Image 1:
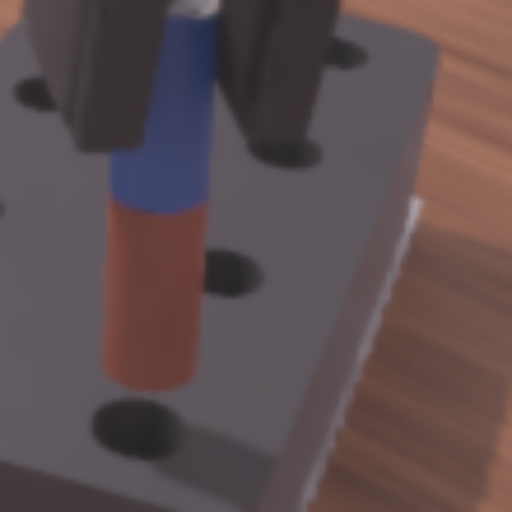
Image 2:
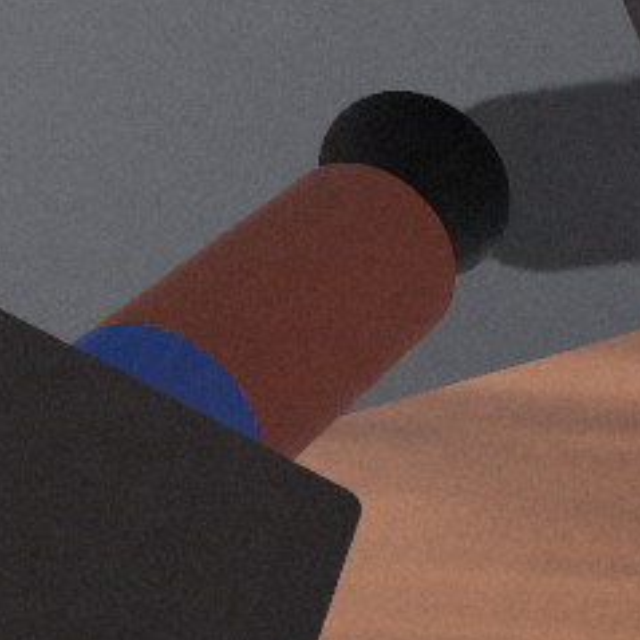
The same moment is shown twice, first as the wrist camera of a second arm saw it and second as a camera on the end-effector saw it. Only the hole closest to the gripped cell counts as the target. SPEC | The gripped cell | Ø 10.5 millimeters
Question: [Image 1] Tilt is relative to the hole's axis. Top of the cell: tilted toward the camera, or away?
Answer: Away

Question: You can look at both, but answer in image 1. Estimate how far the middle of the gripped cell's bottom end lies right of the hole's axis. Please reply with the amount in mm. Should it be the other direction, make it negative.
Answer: 0.3

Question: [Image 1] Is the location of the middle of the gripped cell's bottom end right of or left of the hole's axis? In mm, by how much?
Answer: right, 0.3 mm

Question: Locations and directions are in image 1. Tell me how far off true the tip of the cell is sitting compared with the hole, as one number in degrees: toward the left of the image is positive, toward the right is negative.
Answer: -3°

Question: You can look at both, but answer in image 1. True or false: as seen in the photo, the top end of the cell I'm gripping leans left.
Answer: True

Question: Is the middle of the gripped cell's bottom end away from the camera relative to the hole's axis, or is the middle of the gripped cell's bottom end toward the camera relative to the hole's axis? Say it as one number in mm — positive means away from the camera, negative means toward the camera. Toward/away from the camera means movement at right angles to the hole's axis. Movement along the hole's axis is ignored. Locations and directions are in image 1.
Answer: -0.6

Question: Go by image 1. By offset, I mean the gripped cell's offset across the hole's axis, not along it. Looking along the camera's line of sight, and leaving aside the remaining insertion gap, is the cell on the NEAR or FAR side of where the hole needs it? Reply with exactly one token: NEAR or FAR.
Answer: NEAR
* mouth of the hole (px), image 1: (139, 428)
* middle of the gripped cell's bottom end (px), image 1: (149, 368)
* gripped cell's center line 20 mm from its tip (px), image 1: (157, 208)
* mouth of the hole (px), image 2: (414, 187)
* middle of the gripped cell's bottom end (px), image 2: (367, 253)
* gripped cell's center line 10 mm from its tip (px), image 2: (280, 325)
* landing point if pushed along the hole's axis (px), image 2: (424, 193)
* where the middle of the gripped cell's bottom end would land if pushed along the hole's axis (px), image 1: (141, 432)
